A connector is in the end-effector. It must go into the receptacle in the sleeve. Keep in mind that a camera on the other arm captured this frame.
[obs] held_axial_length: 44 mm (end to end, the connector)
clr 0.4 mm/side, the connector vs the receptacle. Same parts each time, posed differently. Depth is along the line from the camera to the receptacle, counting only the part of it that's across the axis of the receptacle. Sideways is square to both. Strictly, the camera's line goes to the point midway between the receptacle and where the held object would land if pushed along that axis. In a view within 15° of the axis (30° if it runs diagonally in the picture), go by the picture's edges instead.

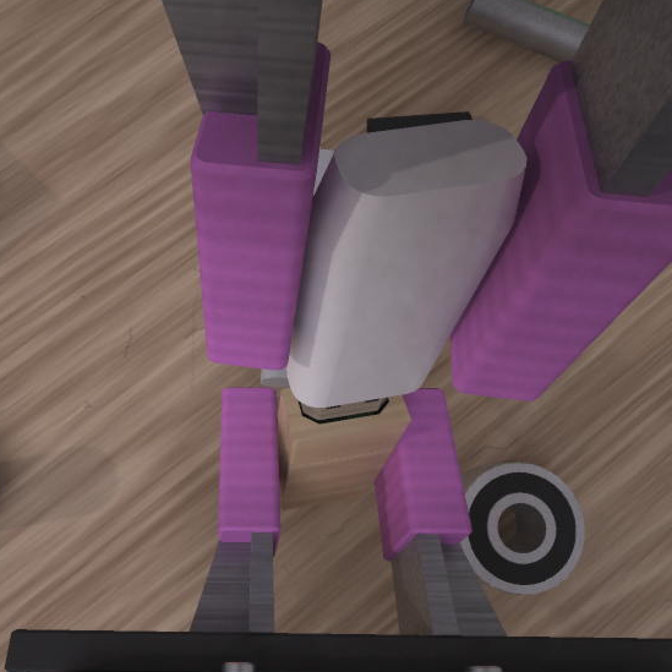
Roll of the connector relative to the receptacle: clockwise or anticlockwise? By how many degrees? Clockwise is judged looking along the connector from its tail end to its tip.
0°
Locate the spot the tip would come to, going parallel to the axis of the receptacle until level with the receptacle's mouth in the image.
(343, 405)

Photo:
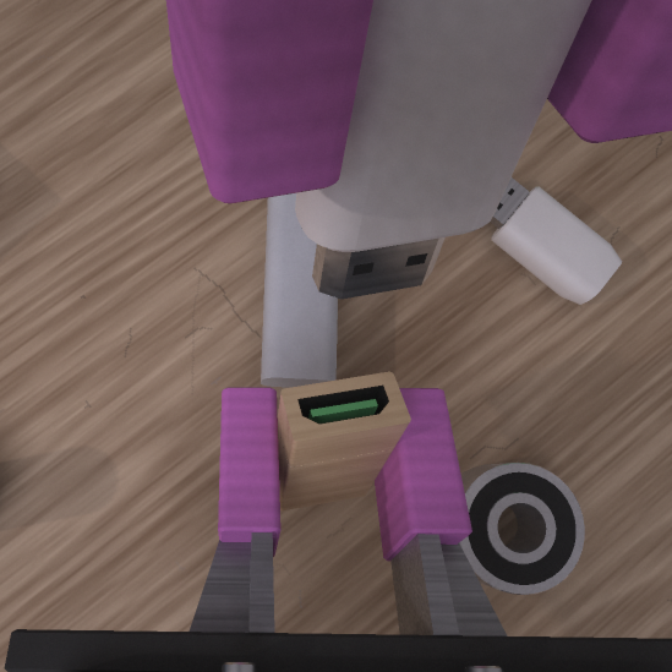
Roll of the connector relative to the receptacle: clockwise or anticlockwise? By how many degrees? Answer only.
2° anticlockwise
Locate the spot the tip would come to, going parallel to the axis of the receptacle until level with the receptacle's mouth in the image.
(335, 401)

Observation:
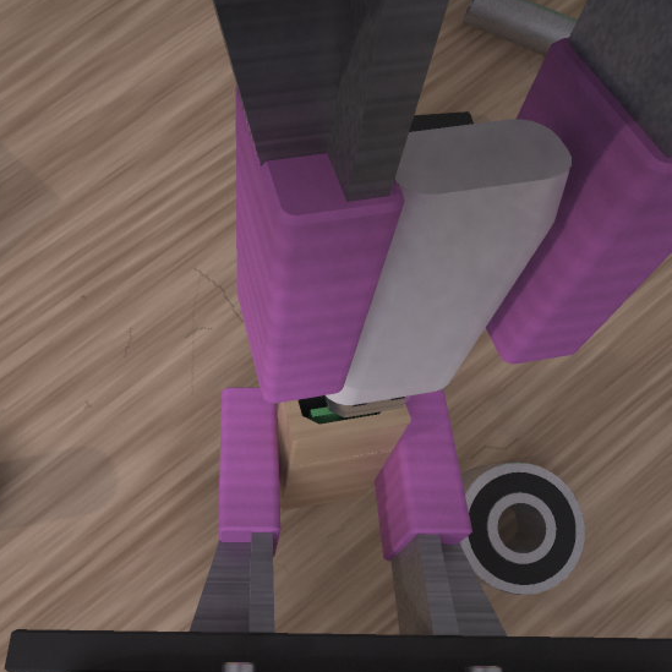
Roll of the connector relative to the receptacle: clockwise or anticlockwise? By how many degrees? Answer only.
0°
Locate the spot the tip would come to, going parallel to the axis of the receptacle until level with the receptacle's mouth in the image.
(369, 402)

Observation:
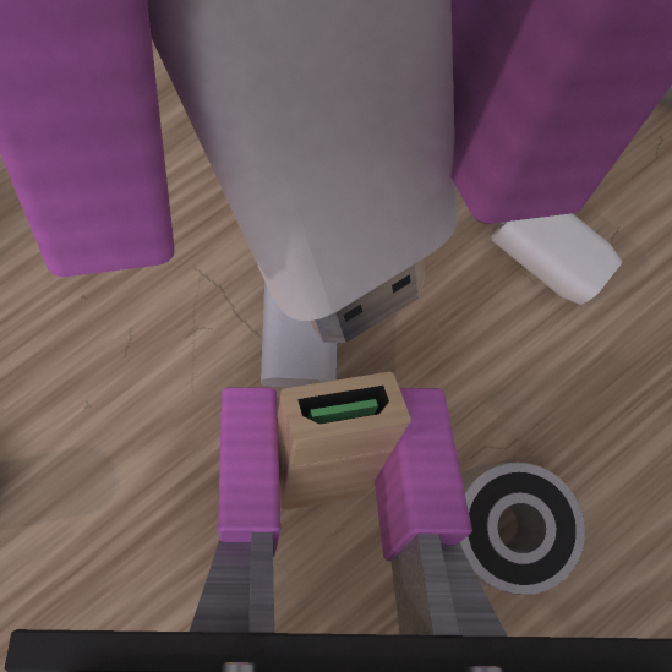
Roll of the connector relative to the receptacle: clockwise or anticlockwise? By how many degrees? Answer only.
13° anticlockwise
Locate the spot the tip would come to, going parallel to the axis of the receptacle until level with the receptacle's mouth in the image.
(338, 411)

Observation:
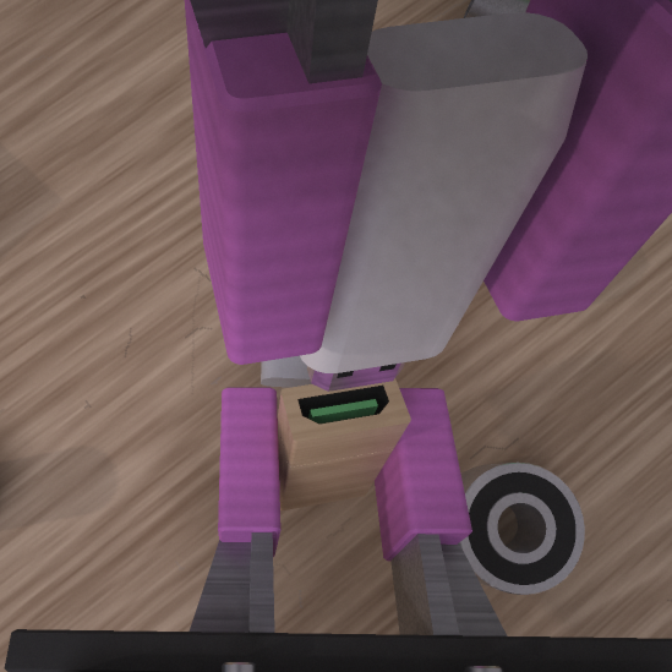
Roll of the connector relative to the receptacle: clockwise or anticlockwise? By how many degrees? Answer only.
0°
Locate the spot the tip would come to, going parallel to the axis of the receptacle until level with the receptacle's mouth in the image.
(345, 405)
